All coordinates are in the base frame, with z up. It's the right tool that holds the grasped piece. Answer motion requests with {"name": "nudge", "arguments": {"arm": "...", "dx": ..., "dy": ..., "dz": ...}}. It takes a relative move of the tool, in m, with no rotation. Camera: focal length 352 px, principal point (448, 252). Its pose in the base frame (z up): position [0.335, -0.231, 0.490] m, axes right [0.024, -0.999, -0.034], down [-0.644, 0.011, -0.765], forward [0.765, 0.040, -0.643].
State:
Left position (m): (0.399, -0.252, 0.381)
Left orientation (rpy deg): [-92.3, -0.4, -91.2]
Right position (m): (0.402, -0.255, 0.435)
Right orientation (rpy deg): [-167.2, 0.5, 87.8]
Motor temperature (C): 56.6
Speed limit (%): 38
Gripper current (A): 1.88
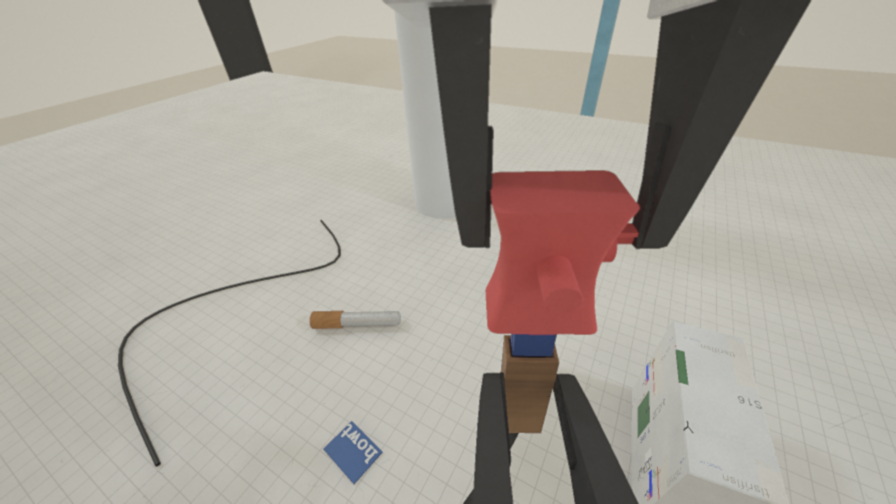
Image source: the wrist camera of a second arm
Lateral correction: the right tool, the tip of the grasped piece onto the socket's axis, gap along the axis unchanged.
{"name": "nudge", "arguments": {"arm": "right", "dx": 0.000, "dy": 0.000, "dz": 0.000}}
